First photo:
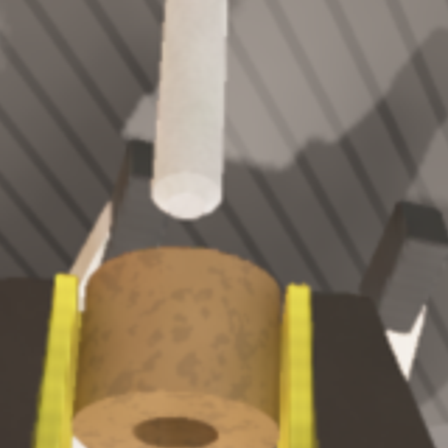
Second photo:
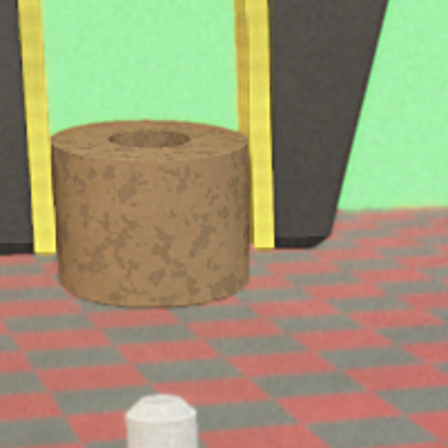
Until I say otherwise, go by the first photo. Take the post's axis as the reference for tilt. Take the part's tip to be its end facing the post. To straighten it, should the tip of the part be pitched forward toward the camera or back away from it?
The tip should be pitched back away from the camera.
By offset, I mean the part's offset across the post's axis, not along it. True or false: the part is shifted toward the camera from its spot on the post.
True
